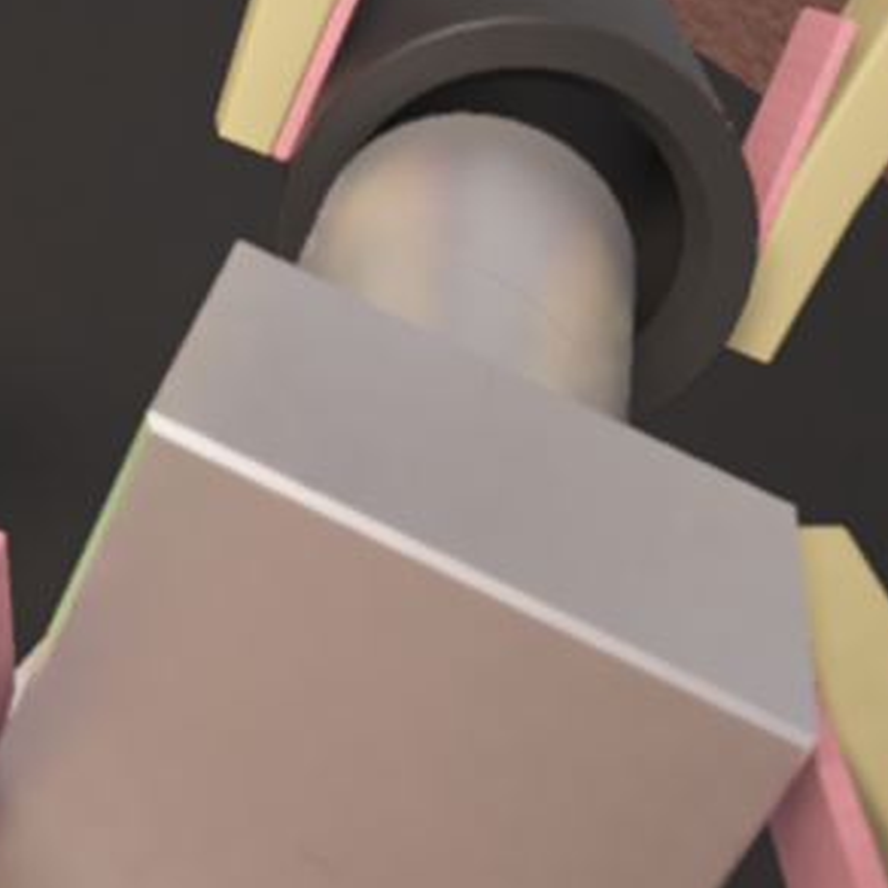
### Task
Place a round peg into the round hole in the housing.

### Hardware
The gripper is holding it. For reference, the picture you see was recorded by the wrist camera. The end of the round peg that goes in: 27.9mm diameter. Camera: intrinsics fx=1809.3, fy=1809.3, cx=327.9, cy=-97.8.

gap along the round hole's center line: 3 mm
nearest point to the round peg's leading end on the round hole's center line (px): (521, 260)
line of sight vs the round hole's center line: 27°
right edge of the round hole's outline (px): (687, 221)
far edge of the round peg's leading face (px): (494, 374)
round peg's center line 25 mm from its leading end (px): (440, 401)
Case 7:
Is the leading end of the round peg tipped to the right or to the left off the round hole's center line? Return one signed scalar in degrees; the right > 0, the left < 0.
9
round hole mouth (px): (518, 246)
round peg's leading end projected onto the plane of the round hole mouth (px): (473, 238)
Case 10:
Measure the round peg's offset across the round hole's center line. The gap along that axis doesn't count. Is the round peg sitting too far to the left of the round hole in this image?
Yes
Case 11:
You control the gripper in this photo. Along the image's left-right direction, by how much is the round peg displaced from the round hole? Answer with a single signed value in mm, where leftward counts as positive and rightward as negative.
+4 mm
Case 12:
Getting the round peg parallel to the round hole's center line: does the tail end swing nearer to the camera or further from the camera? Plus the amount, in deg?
further, 2°
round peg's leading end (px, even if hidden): (475, 253)
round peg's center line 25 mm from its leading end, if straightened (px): (495, 405)
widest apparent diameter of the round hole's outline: 339 px
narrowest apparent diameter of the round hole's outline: 306 px
